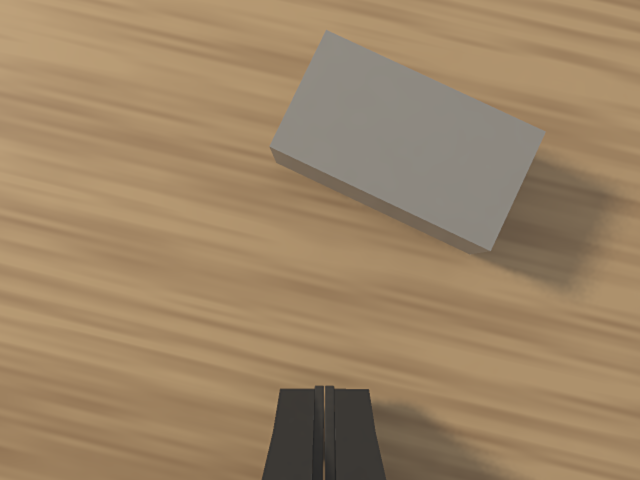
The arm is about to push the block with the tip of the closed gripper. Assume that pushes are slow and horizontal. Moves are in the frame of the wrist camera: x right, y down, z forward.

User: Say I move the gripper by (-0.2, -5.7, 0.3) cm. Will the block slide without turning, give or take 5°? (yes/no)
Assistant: no

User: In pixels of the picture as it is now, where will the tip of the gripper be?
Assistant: (312, 109)

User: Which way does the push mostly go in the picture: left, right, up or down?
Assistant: up

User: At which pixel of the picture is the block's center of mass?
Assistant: (401, 148)
